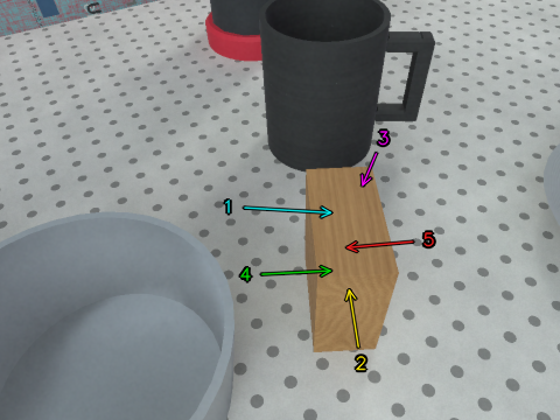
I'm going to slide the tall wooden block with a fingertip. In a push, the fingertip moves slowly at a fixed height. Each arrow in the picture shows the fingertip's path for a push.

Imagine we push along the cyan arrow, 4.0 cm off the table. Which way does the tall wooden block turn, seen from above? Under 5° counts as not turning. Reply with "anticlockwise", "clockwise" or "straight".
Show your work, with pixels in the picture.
The push goes from [244, 207] to [330, 212].
In the picture, it goes mostly right.
The center of mass is at [341, 261]. Projected to the push's height, it's at [343, 251].
The push's line passes above the center of mass.
Pushing right, above the center of mass, turns it clockwise.
Answer: clockwise
